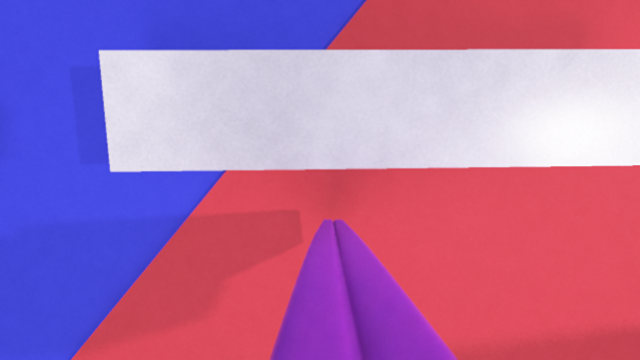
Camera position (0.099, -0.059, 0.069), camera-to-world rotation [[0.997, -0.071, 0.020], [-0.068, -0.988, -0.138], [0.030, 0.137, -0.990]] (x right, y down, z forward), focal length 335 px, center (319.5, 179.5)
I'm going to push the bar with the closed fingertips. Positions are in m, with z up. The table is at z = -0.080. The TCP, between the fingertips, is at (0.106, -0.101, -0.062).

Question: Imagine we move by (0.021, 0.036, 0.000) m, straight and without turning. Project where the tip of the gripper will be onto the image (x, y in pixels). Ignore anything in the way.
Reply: (380, 142)

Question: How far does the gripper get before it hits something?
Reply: About 0.025 m
